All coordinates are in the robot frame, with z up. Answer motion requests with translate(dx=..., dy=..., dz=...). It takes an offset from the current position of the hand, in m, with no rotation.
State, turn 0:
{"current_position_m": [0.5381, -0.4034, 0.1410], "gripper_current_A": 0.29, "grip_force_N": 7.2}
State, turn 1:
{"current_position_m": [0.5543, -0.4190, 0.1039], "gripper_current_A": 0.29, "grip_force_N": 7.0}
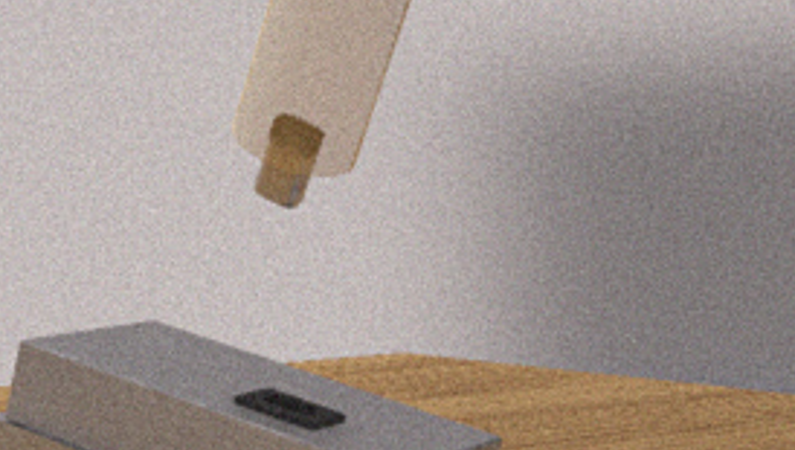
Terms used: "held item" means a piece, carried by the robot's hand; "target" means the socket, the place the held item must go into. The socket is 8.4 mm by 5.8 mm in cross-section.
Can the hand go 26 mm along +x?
translate(dx=0.0260, dy=0.0000, dz=0.0000)
